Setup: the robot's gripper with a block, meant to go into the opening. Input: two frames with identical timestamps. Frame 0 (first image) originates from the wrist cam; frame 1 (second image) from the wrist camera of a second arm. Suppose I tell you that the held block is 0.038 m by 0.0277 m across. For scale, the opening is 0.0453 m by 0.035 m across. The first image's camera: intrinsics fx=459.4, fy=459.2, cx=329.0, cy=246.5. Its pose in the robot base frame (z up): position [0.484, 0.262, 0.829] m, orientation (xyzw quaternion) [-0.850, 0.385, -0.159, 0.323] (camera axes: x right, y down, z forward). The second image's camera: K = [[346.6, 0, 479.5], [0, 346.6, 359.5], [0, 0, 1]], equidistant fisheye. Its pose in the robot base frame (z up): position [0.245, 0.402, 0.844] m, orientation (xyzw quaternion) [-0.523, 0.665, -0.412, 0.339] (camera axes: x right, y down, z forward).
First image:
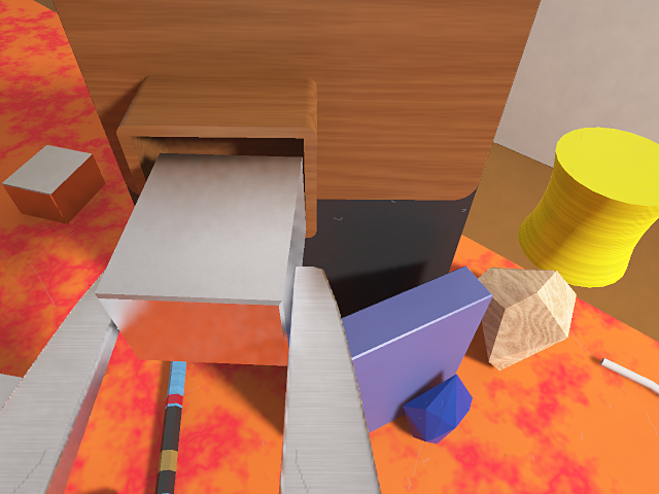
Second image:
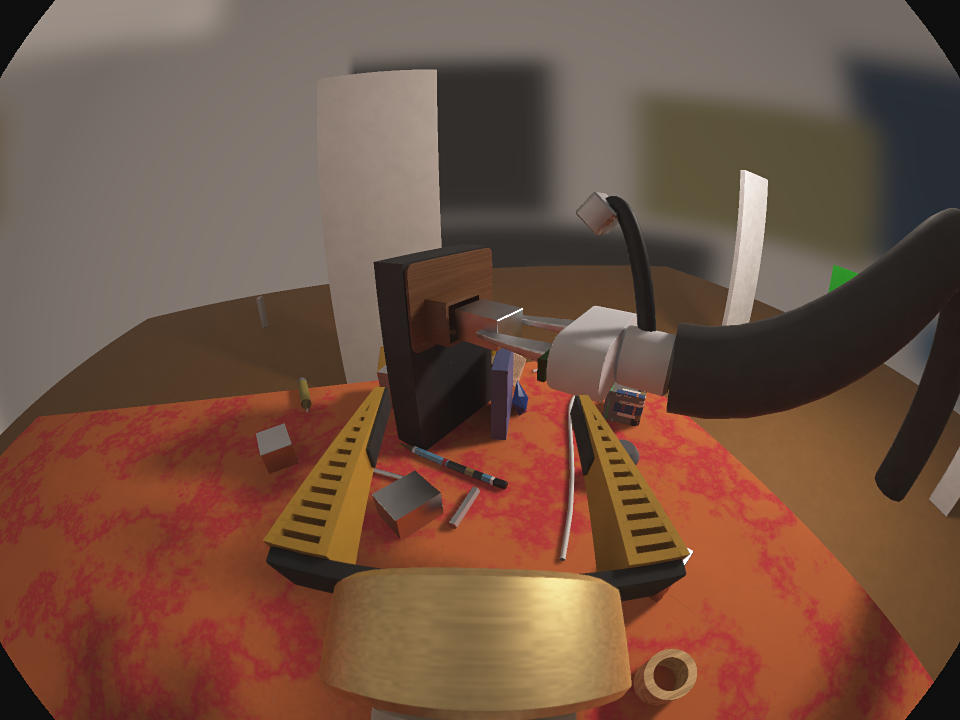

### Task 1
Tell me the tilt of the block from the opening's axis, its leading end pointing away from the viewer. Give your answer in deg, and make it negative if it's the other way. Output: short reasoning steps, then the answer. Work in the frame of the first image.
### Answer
If it were straight, the block would be seen about 42° from end-on
It's seen about 44° from end-on
Its tail end leans 44 - 42 = 2° away from the viewer, so its leading end points toward the viewer
Answer: -2

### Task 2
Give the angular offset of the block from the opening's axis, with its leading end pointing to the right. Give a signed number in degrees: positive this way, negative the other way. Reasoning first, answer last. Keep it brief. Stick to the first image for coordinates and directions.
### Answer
Leading end at (238,192)
30 mm back along its center line: (217,274)
If it were straight, that would be at (224,273)
The difference has a component of 6.3 px to the left
At about 4.17 px/mm, that's 6.3 / 4.17 = 1.5 mm
Its tail end leans asin(1.5 / 30) = 3° that way, so its leading end points to the right
Answer: +3

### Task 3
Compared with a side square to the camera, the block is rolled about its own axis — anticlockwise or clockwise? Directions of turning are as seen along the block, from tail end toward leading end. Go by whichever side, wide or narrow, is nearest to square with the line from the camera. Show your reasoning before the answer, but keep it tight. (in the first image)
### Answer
Across its leading end, its midline runs from (176,190) to (301,194)
Square to the camera, that would run from (174,174) to (299,208)
So it's rolled about 19° anticlockwise
Answer: anticlockwise
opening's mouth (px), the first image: (226,188)
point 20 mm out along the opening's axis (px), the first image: (216,238)
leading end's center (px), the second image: (468,317)
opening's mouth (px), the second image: (465,318)
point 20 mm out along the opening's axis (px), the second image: (482,322)
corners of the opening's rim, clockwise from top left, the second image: (448,306), (479,294), (479,328), (450,343)
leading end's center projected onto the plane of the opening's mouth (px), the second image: (467,317)
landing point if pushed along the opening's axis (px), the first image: (239,188)

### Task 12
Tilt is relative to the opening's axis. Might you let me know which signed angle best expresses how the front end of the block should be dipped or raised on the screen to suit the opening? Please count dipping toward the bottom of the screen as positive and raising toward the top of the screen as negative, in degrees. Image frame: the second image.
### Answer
+3°
